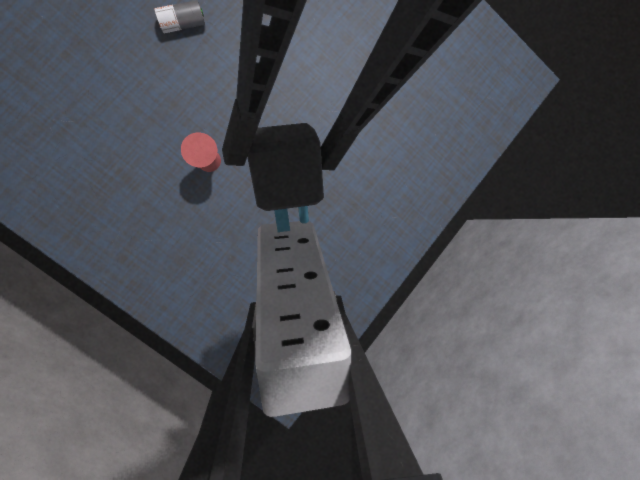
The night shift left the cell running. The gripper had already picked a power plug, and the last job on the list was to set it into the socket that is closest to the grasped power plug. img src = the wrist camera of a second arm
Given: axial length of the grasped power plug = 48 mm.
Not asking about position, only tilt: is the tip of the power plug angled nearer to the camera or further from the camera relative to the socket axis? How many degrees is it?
6° further
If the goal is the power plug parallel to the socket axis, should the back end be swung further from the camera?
yes
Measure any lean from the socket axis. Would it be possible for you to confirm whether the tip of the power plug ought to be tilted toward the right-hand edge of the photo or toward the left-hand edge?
It ought to be tilted toward the left-hand edge.
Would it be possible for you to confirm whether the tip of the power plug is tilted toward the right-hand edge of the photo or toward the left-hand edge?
It is tilted toward the right-hand edge.
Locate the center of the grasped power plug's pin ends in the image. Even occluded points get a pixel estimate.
(293, 223)
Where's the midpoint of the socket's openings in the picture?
(291, 241)
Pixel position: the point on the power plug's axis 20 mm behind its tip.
(288, 188)
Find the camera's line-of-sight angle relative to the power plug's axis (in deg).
58
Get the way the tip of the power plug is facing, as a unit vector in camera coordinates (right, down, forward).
[0.05, 0.83, 0.55]
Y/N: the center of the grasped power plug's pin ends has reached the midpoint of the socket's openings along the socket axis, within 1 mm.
no
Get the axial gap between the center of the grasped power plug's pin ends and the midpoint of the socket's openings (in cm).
1.0
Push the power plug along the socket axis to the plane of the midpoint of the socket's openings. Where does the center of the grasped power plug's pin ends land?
(294, 240)
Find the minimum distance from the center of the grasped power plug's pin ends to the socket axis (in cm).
0.2
